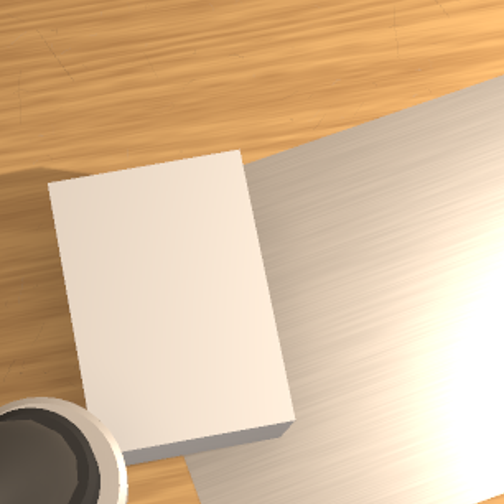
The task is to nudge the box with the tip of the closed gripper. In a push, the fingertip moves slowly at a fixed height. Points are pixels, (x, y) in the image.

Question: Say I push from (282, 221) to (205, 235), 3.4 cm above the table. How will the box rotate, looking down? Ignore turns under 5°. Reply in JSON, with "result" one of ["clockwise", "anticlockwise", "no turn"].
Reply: {"result": "anticlockwise"}
